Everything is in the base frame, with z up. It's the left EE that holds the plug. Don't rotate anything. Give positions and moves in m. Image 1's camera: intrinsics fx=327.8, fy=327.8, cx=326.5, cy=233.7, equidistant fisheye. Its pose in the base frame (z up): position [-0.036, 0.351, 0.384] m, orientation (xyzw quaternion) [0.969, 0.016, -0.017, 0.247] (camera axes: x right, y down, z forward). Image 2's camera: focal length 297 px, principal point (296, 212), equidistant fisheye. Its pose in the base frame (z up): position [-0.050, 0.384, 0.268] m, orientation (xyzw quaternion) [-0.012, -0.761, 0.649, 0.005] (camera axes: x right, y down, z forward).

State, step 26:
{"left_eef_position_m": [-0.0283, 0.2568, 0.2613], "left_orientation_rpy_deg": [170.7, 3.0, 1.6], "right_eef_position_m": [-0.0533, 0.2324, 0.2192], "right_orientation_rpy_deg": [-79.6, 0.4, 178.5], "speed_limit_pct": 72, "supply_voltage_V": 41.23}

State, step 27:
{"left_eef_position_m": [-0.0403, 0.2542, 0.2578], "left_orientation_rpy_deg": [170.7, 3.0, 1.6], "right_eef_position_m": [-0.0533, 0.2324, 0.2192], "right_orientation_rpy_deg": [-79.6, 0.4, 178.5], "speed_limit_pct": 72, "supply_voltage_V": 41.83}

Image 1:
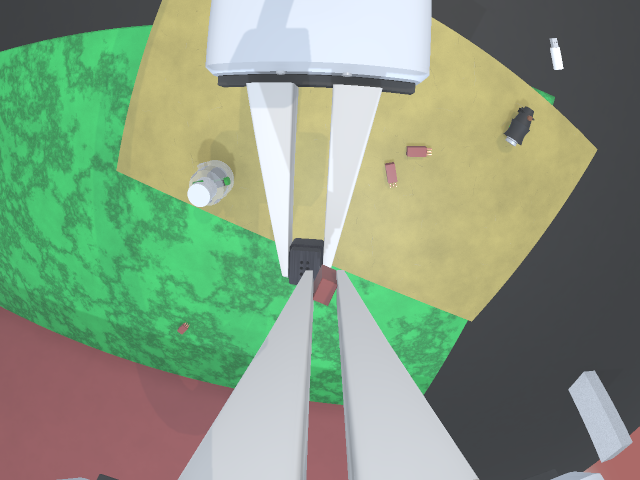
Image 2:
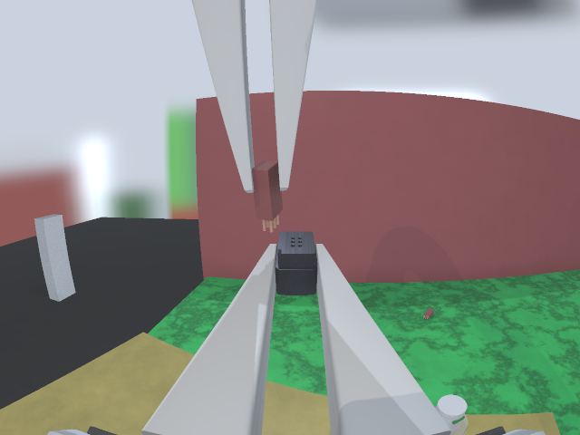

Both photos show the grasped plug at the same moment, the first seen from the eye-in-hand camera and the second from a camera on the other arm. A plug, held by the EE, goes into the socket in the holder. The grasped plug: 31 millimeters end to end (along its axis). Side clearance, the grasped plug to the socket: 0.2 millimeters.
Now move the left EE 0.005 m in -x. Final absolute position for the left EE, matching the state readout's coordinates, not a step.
[-0.0453, 0.2542, 0.2578]

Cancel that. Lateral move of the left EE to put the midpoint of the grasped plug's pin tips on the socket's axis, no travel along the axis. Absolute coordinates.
[-0.0521, 0.2533, 0.2581]

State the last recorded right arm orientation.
[-79.6, 0.4, 178.5]
